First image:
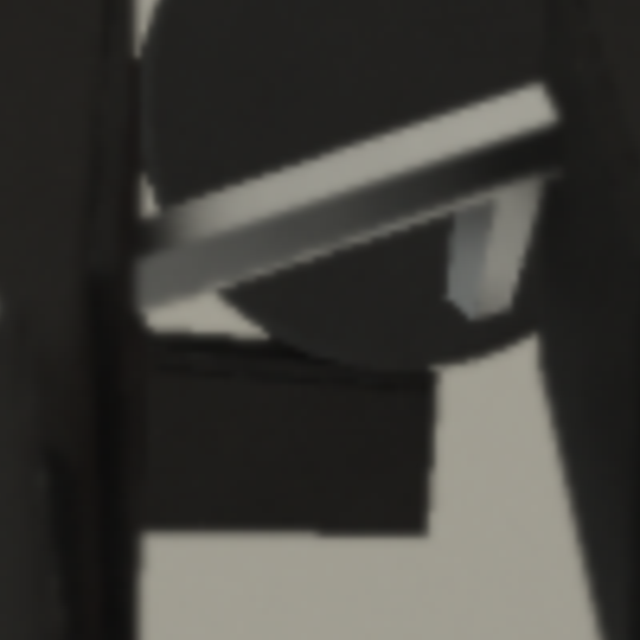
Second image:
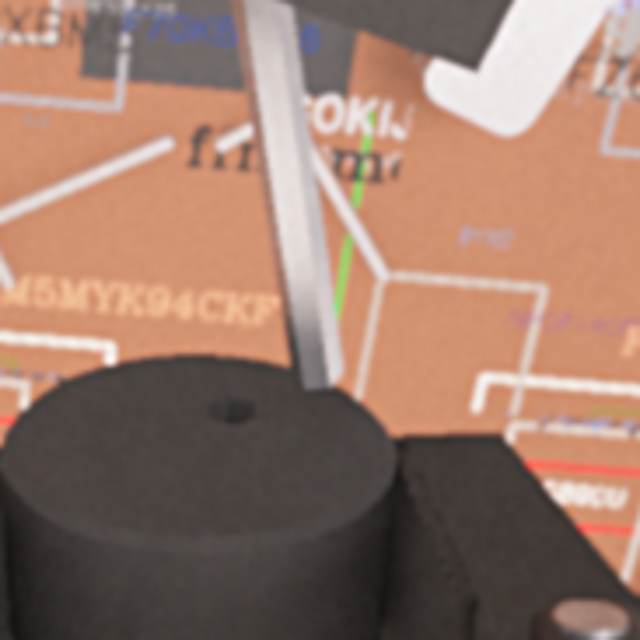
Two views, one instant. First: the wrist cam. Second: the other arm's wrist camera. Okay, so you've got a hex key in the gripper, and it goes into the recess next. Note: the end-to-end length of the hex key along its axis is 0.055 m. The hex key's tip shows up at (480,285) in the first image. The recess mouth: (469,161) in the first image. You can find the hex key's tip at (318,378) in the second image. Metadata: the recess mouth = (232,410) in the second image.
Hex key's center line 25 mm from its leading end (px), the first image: (491,229)
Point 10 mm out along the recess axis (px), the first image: (482,165)
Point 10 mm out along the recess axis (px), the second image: (234,308)
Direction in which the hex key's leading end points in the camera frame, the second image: [0.20, 0.83, 0.52]
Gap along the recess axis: 2.5 mm
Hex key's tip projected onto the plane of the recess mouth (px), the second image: (316,403)
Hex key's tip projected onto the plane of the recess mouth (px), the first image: (477,282)
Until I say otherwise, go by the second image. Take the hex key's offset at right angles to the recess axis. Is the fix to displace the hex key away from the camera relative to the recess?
No
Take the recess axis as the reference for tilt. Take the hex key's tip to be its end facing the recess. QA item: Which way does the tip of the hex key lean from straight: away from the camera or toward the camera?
The tip leans 5° away from the camera.
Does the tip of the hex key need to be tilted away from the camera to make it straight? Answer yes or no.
no
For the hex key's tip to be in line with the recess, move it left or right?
Left
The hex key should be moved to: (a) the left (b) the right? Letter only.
a
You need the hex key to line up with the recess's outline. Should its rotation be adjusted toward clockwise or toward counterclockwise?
It should be adjusted toward clockwise.
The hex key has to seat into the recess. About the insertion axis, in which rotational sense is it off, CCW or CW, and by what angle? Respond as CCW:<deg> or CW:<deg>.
CCW:17
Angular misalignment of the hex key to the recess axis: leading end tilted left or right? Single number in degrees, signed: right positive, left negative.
10
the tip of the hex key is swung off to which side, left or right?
right
